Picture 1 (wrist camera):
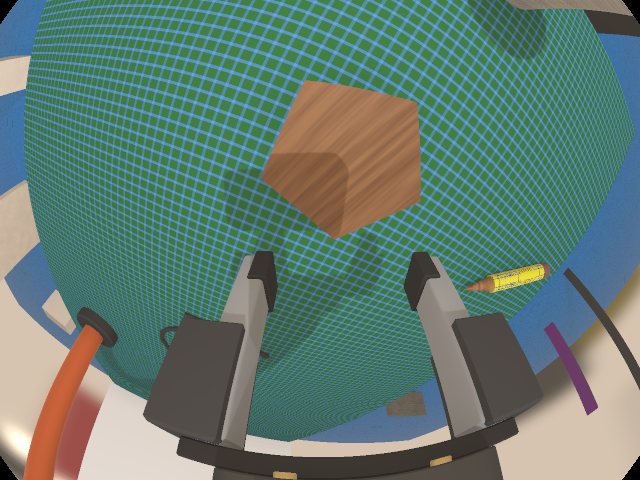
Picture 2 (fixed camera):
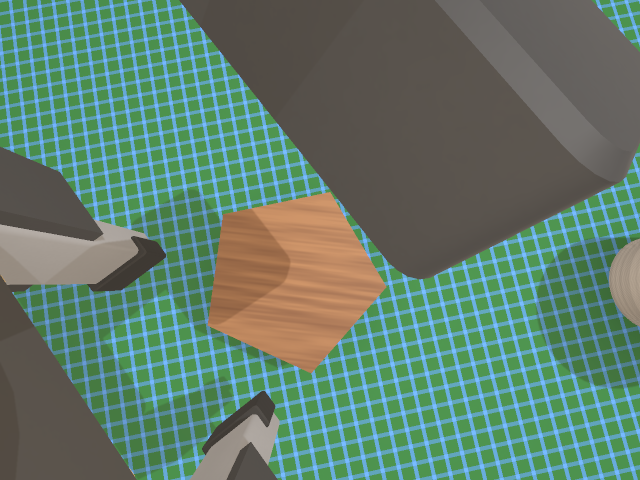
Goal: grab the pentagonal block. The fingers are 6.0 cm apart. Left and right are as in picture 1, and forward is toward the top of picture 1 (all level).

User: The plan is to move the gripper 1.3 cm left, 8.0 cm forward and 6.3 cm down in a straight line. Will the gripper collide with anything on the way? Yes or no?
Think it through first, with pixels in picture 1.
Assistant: Path of the gripper's tip: (343, 270) to (315, 82)
Height above the table: 7.0 cm to 0.7 cm
After 4.3 cm, a finger hits the pentagonal block at (402, 199).
Answer: Yes
